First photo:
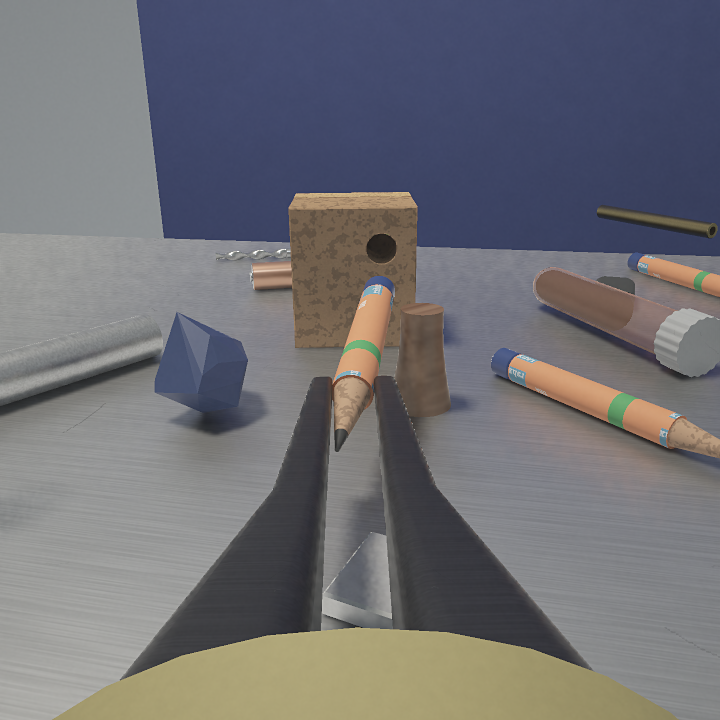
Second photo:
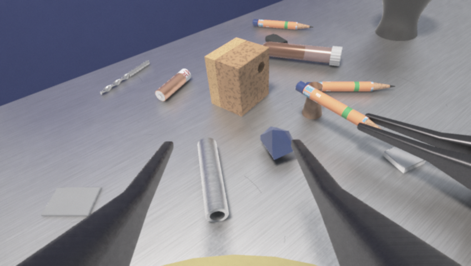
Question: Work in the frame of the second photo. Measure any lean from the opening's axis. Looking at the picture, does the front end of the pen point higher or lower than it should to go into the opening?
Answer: higher
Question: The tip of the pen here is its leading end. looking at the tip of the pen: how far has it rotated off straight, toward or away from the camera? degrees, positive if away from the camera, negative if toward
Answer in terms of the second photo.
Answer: +3°
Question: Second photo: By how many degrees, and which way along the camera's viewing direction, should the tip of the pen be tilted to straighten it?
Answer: 3° toward the camera
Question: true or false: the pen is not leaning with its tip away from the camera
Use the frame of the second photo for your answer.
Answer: false
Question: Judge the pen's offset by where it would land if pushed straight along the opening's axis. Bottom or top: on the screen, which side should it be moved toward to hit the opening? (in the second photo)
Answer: top
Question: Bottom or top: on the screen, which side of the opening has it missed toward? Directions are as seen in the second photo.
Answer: bottom
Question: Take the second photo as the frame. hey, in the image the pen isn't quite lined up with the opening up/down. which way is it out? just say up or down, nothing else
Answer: down
